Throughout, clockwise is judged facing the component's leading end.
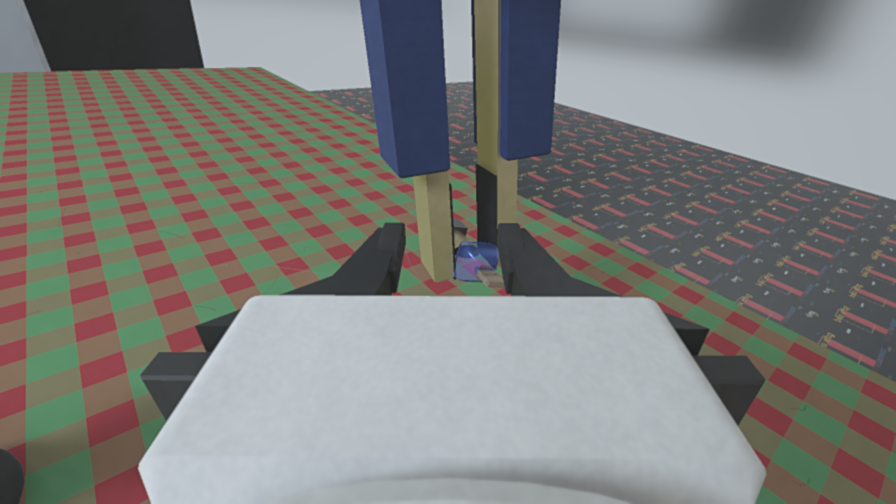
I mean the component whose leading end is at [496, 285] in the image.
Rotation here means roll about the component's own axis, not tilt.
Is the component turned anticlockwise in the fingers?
No
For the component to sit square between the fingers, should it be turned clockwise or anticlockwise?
Anticlockwise
